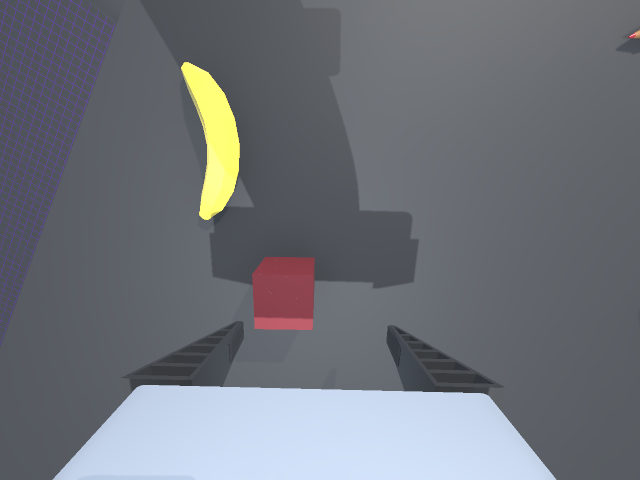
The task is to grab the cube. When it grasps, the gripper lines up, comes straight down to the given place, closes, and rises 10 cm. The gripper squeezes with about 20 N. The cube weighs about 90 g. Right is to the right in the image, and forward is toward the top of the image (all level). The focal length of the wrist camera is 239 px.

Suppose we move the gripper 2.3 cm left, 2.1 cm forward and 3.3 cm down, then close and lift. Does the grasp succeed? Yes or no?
Yes
